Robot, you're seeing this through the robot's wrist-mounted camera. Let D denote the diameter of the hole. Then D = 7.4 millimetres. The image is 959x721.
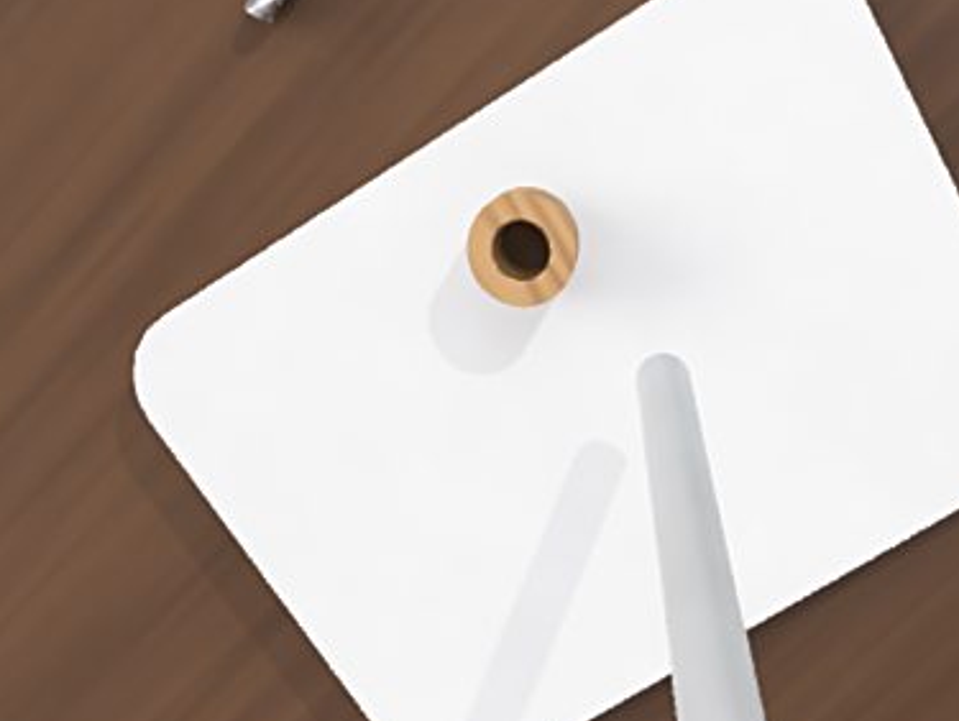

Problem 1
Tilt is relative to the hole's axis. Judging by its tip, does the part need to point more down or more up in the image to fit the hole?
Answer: down
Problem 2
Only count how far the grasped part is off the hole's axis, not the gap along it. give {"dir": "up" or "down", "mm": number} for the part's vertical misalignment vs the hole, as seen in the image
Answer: {"dir": "down", "mm": 15.5}
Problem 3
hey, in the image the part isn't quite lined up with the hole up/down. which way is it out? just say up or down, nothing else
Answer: down
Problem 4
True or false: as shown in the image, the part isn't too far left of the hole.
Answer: True
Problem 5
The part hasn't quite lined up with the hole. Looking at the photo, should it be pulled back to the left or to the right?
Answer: It should be pulled back to the left.
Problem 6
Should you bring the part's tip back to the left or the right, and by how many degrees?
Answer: The right, 1.9°
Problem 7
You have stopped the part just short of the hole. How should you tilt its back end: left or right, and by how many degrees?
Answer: Left, 1.9°
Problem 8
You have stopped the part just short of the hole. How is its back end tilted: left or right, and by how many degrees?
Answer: Right, 1.9°
